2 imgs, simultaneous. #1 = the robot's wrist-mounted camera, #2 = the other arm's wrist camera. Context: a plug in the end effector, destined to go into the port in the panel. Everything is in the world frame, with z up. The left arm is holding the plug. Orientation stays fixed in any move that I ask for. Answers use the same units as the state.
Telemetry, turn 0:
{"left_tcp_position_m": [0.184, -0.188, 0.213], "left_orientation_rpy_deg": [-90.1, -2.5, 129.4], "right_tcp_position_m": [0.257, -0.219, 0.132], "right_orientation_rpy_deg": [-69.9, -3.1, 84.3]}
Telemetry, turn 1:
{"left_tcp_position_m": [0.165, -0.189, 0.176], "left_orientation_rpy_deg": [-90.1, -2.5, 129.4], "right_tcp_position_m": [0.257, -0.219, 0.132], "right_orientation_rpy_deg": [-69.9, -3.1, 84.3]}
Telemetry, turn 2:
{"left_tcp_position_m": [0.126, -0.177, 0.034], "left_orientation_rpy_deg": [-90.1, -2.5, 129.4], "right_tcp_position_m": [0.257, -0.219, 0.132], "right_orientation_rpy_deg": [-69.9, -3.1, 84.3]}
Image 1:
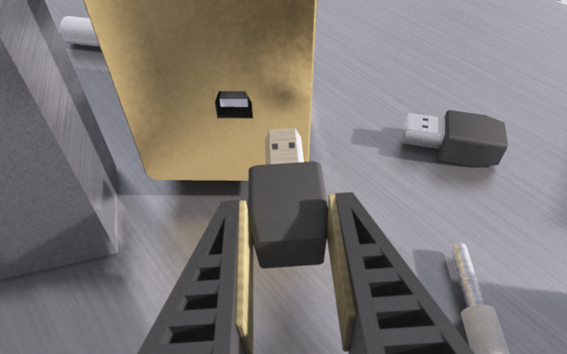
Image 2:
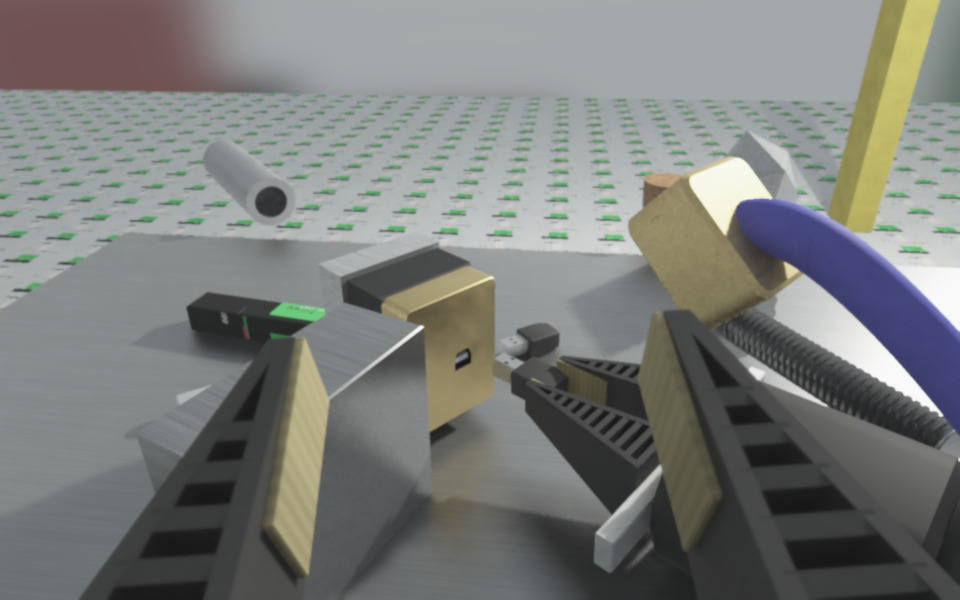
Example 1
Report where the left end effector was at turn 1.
[0.165, -0.189, 0.176]
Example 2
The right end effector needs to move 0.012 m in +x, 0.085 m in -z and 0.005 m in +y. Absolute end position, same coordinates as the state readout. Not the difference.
[0.269, -0.214, 0.047]
